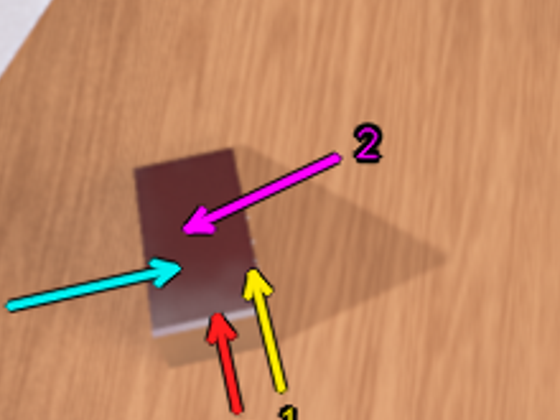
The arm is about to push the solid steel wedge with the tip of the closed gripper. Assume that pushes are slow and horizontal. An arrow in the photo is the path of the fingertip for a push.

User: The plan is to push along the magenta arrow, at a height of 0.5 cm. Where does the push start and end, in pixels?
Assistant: From (336, 158) to (188, 228)

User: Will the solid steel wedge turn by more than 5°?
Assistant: Yes
